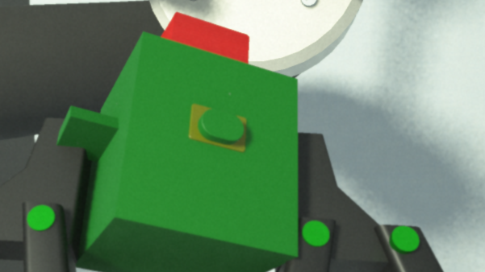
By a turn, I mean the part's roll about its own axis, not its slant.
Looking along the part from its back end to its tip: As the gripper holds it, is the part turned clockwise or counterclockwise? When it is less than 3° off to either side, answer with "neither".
Clockwise
